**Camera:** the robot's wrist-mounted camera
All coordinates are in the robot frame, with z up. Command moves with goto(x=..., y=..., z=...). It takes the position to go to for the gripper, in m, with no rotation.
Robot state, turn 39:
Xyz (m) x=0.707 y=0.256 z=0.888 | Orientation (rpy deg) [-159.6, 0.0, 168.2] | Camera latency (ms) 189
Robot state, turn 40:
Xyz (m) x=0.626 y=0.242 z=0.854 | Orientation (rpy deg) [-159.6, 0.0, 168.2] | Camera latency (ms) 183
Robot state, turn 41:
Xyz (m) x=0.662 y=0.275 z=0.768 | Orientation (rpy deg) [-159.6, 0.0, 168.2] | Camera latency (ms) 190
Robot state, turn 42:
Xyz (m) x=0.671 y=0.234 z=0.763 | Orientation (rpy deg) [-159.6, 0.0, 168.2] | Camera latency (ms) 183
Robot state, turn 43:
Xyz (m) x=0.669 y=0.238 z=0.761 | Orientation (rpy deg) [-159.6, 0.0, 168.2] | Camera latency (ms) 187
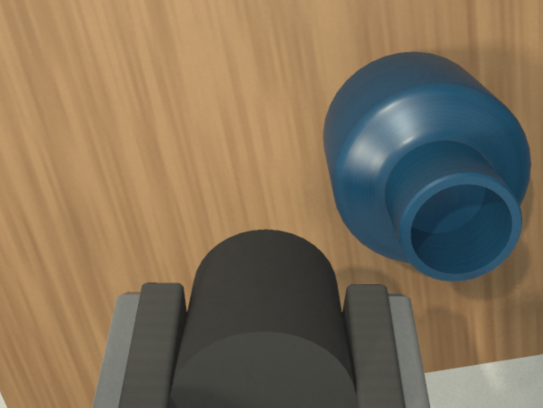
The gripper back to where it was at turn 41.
goto(x=0.662, y=0.275, z=0.768)
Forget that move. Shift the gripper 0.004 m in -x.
goto(x=0.665, y=0.238, z=0.761)
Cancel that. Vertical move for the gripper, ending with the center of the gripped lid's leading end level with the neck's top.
goto(x=0.669, y=0.238, z=0.761)
